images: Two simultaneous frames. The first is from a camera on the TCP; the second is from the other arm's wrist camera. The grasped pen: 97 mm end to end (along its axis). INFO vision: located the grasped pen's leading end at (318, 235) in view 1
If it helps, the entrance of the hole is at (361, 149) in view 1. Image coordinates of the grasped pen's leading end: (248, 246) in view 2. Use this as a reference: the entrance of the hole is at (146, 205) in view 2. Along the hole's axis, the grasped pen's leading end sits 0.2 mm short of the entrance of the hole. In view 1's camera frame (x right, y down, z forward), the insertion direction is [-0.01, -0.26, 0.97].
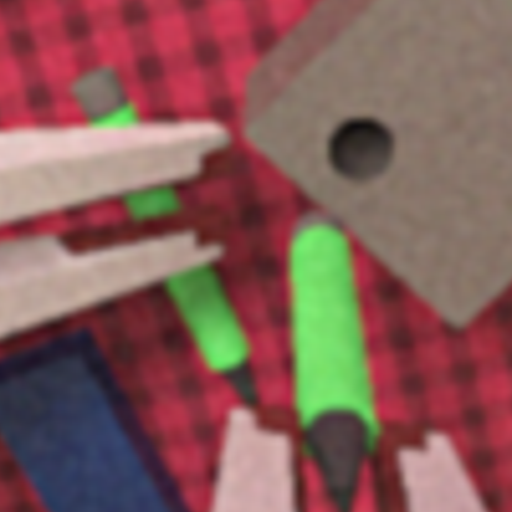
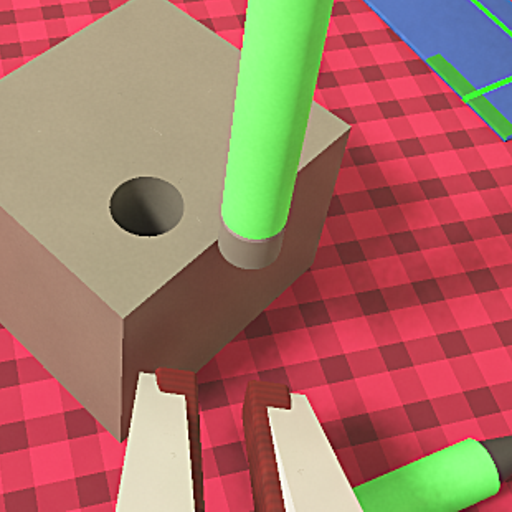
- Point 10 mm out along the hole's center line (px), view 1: (364, 165)
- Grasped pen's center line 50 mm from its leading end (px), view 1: (329, 348)
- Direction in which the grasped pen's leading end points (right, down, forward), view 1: [-0.01, -0.25, 0.97]
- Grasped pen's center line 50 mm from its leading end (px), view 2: (285, 30)
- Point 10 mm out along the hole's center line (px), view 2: (148, 169)
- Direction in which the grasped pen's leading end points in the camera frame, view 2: [-0.05, 0.67, 0.74]
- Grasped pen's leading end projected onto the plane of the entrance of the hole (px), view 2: (248, 246)
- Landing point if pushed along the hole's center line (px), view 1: (318, 235)

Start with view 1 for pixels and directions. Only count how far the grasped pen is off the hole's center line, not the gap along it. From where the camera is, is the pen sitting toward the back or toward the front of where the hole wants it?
back

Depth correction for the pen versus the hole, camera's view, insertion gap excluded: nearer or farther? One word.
nearer

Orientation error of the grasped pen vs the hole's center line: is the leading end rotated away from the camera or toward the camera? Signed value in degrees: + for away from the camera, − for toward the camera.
1

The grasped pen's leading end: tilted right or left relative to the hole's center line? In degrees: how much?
0°

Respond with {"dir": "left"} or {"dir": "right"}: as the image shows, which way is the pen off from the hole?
{"dir": "left"}

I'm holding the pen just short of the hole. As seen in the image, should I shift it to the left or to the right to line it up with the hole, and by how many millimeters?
To the right, 11 mm

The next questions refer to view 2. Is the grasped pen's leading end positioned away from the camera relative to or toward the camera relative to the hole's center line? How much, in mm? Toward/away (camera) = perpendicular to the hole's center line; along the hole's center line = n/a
Toward, 6 mm

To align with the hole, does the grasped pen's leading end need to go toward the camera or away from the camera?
Away
